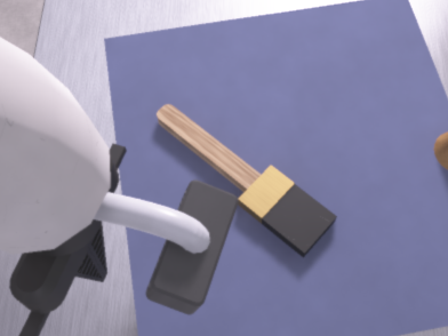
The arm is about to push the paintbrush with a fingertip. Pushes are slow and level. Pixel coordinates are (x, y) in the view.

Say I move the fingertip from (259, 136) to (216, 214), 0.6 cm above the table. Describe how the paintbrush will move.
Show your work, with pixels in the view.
In the view, it goes mostly down.
The center of mass is at (252, 183).
The push's line passes left of the center of mass.
Pushing down, left of the center of mass, turns it counterclockwise.
Answer: It slides, and turns counterclockwise by about 40° (seen from above).
